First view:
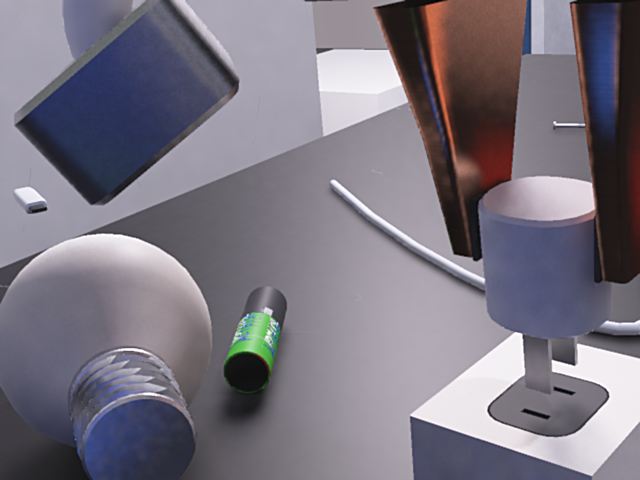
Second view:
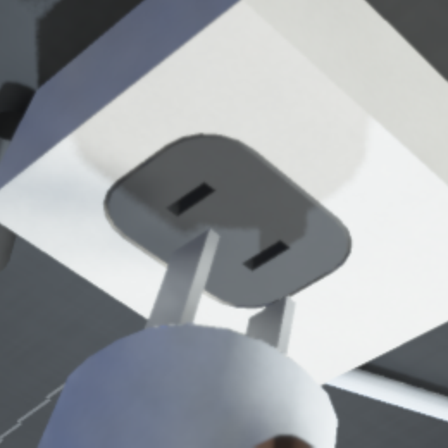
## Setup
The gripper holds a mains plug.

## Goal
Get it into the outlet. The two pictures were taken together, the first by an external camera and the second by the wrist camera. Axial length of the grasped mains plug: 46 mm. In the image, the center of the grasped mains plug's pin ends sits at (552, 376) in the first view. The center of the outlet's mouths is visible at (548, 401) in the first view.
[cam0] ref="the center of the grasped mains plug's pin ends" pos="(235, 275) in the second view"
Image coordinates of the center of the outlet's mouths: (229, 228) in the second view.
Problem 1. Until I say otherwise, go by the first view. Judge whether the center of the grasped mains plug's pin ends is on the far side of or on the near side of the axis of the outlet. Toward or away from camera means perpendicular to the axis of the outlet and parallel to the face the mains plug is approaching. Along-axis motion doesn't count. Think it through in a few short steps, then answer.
The first view: tip at (552, 376), outlet at (548, 401)
The second view: tip at (235, 275), outlet at (229, 228)
Let g be the gap along the axis, d the offset away from the first view's camera, and s the offset to the right in the first view
s ≈ 0.8 mm
In the first view it looks 5.9 mm out along the axis: 0.87 g + 0.5 d = 5.9
In the second view it looks 1.6 mm across the axis (right is positive): 0.98 d - 0.19 s = 1.6
Solving: g = 5.8 mm, d = 1.8 mm
Answer: far side

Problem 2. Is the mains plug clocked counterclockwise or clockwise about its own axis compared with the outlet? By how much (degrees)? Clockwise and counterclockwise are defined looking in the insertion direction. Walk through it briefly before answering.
Across its tip, its midline runs from (540, 372) to (564, 379)
Matched to the outlet, that would run from (540, 372) to (564, 379)
So it's rolled about 0°
Answer: 0 deg

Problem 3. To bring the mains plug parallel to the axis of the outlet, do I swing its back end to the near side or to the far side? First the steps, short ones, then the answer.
If it were straight, the mains plug would be seen about 61° from end-on
It's seen about 56° from end-on
Its back end leans 61 - 56 = 5° to the near side, so its tip points to the far side
Answer: far side

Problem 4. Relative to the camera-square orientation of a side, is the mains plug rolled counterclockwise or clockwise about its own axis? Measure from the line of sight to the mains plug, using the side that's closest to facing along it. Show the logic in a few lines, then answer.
Across its tip, its midline runs from (540, 372) to (564, 379)
Square to the camera, that would run from (538, 376) to (566, 376)
So it's rolled about 28° clockwise
Answer: clockwise

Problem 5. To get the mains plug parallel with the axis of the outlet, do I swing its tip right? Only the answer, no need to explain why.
no

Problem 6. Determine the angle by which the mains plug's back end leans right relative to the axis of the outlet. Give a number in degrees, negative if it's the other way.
-2

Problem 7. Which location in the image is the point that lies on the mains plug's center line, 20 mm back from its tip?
(548, 301)

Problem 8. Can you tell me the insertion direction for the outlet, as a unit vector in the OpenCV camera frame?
[0.09, 0.94, 0.34]

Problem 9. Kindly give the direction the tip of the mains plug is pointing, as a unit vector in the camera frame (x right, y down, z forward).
[0.15, 0.90, 0.41]

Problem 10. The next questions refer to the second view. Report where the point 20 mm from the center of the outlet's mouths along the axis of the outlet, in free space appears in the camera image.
(203, 379)

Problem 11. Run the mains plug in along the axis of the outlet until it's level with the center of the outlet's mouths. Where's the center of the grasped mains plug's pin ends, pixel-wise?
(241, 236)

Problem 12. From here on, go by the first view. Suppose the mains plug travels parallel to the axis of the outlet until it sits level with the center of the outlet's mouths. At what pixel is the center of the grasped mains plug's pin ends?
(552, 398)

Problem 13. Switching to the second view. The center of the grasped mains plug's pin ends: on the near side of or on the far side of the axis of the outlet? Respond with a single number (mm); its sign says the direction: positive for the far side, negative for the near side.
1.2

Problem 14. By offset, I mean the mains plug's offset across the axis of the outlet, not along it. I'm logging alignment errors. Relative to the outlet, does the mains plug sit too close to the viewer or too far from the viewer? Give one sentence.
It sits too far from the viewer.
